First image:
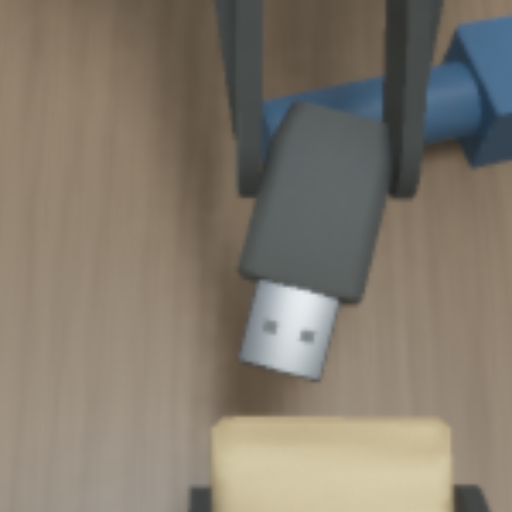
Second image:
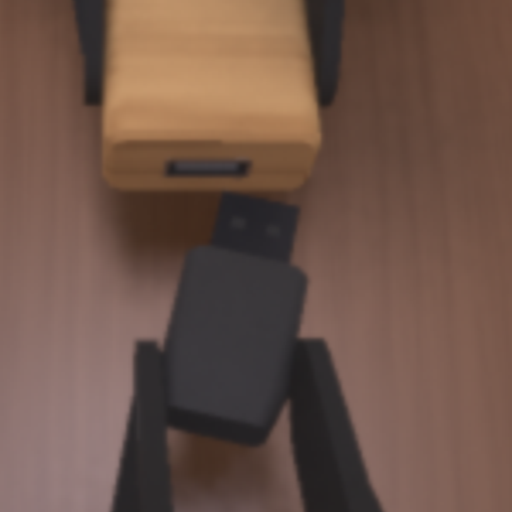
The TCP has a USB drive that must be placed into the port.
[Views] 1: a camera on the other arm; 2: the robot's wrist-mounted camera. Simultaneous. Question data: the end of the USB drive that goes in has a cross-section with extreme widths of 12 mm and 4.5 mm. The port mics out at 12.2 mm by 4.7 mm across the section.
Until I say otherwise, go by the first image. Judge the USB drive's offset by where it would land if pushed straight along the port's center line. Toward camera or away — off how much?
3.3 mm toward the camera.
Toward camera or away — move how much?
3.3 mm away from the camera.
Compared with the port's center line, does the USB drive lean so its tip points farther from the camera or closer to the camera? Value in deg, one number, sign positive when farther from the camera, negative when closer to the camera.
10
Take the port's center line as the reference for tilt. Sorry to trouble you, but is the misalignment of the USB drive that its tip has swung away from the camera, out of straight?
Yes
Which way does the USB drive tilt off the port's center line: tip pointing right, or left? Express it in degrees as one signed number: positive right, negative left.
-15
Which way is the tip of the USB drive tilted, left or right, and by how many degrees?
Left, 15 degrees
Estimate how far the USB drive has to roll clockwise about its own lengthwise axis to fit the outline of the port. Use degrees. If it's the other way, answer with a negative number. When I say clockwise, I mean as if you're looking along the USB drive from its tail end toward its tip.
0
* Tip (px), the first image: (277, 372)
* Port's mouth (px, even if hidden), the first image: (329, 429)
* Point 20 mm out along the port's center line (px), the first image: (325, 295)
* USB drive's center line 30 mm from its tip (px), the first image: (328, 170)
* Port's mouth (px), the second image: (207, 168)
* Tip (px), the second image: (259, 206)
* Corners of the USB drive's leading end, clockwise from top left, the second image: (222, 188), (301, 205), (296, 223), (219, 206)
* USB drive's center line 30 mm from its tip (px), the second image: (223, 375)
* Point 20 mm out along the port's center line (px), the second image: (213, 288)
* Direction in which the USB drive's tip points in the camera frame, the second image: [0.24, -0.82, 0.52]
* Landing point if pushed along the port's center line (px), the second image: (256, 160)
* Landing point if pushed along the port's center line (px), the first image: (278, 426)
